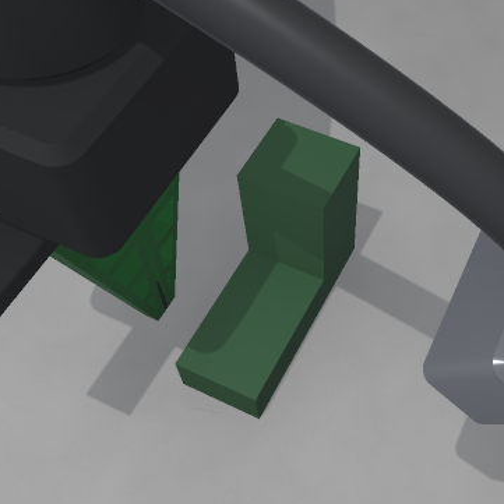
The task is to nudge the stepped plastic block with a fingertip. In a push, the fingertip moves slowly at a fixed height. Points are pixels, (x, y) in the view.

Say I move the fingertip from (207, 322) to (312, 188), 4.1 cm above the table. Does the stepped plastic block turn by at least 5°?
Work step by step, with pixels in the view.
In the view, it goes mostly up.
The center of mass is at (285, 255). Projected to the push's height, it's at (282, 226).
The push's line passes through the center of mass.
Pushing up, through the center of mass, slides it with almost no turn.
Answer: No.
